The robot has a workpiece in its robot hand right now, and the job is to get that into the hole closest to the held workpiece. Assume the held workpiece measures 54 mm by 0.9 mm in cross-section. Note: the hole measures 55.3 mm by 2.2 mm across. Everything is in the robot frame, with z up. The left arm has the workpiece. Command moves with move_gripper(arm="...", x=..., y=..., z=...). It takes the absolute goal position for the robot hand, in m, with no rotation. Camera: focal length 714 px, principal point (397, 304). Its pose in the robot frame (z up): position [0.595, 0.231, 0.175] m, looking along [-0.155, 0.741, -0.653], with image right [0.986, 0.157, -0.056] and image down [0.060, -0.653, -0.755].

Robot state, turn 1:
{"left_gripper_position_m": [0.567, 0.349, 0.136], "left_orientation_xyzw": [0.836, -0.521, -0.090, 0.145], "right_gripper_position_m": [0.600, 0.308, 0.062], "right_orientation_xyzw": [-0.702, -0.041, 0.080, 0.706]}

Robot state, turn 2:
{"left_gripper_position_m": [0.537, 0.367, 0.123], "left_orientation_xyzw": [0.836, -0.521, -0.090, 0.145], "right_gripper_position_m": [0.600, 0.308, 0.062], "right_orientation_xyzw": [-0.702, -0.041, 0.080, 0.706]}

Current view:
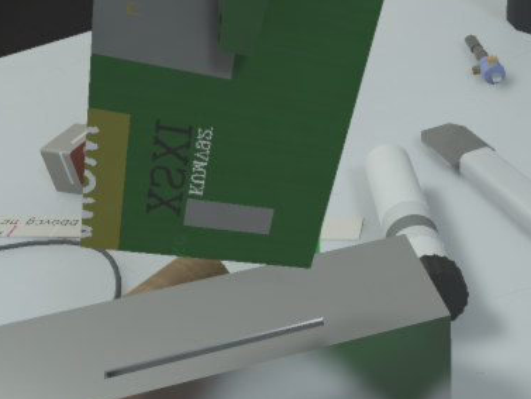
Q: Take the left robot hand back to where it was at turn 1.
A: move_gripper(arm="left", x=0.567, y=0.349, z=0.136)
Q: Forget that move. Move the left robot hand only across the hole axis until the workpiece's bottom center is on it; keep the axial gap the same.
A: move_gripper(arm="left", x=0.538, y=0.360, z=0.123)
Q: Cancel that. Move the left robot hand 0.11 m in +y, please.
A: move_gripper(arm="left", x=0.537, y=0.477, z=0.123)
